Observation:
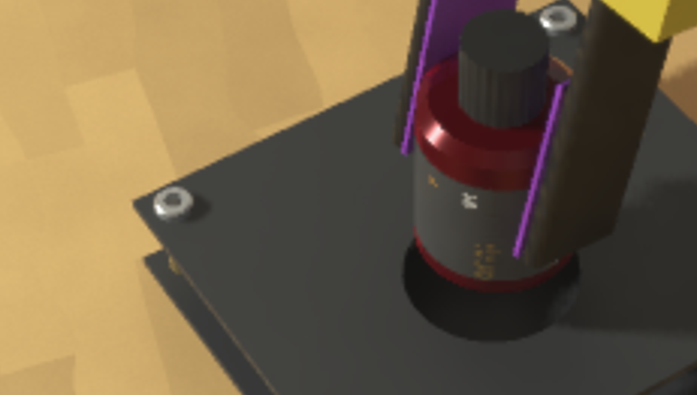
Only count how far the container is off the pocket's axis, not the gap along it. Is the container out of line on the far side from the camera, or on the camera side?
On the far side from the camera, 2 mm.
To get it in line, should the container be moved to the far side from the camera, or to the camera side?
To the camera side, 2 mm.
